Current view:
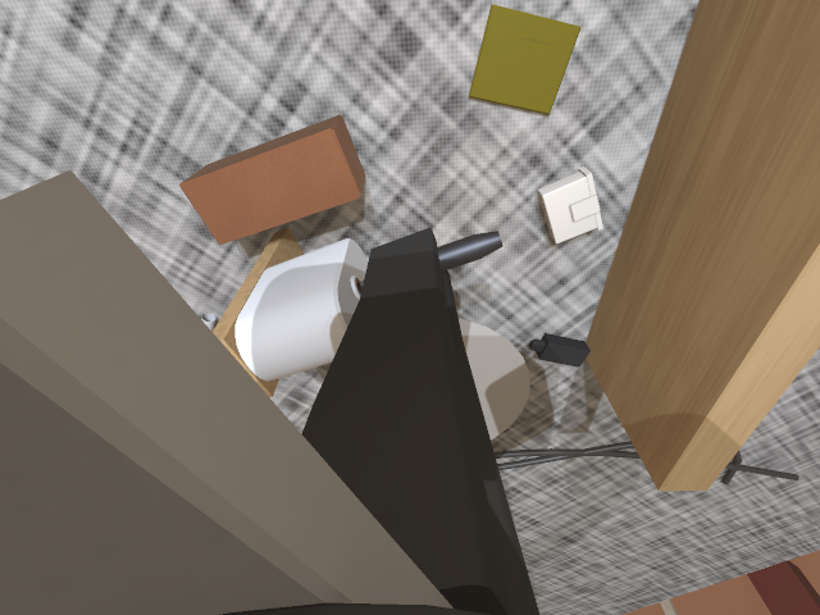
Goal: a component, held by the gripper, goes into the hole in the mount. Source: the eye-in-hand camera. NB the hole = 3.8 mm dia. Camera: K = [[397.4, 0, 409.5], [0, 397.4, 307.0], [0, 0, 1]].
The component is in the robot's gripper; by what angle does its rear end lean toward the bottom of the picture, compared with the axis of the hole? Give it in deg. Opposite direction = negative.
0
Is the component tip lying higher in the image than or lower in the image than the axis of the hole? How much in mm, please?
0.0 mm
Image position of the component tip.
(362, 286)
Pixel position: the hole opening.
(359, 287)
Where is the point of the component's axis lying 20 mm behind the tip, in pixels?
(423, 265)
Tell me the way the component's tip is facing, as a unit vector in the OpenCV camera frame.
[-0.93, 0.30, 0.20]
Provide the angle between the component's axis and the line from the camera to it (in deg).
73
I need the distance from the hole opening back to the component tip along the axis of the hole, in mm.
1.0
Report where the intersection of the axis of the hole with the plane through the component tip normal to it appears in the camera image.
(362, 286)
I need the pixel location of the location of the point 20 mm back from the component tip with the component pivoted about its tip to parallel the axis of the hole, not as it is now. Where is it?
(423, 265)
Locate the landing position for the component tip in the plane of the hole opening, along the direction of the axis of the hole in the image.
(359, 287)
